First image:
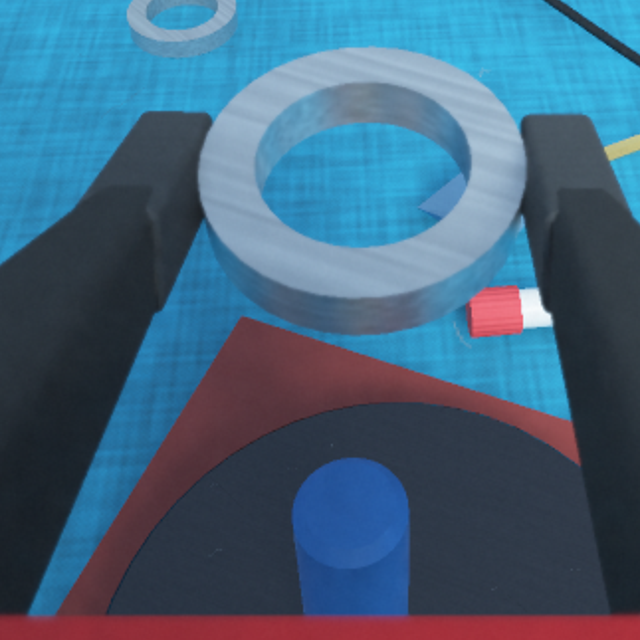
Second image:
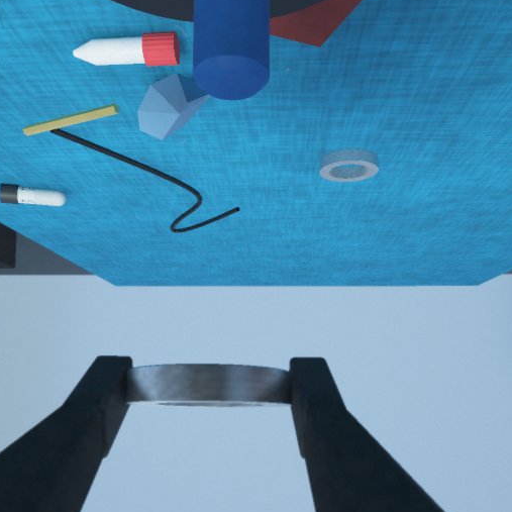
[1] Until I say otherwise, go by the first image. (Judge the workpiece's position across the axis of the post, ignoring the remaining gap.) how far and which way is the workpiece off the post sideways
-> 3.9 mm right

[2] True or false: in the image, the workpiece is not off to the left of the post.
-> True

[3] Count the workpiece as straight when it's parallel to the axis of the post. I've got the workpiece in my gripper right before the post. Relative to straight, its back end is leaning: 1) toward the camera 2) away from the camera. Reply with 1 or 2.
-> 1
